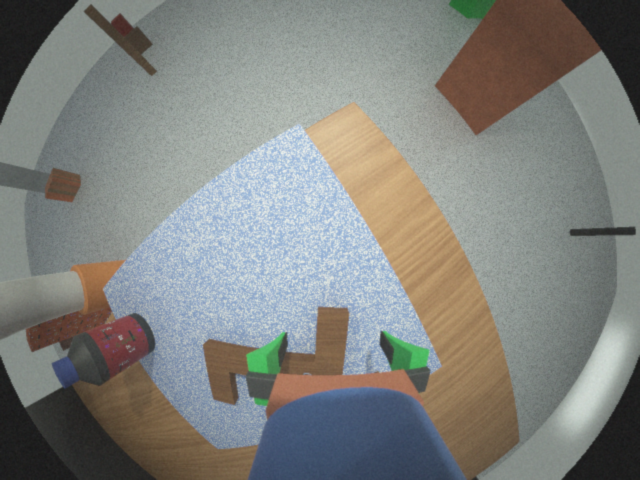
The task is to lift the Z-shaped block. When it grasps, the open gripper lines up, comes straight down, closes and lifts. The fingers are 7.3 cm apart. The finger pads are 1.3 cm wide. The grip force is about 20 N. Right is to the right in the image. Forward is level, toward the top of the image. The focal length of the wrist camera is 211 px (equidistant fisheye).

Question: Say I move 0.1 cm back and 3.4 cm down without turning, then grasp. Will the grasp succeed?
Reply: Yes

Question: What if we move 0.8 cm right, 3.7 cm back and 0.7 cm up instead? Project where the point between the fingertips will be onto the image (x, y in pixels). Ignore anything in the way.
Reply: (343, 380)

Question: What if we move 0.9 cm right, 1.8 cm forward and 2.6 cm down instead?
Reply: (343, 308)

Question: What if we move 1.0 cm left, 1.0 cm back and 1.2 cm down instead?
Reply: (321, 343)

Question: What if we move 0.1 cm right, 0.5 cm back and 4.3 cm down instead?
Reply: (332, 324)

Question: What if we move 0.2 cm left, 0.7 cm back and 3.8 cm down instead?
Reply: (330, 328)
